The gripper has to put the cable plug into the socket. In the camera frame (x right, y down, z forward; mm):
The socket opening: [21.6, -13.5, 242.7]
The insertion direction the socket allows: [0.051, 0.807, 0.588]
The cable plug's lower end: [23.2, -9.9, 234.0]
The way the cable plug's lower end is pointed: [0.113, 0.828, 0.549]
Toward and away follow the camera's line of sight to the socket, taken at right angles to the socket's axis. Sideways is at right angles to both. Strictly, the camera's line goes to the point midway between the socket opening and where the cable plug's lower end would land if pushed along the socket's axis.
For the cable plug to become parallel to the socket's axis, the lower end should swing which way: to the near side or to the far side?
far side
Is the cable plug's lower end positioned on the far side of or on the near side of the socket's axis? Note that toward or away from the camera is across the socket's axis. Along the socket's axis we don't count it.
near side
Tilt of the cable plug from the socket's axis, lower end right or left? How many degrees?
right, 4°
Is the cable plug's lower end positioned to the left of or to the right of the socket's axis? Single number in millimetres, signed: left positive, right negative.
-2
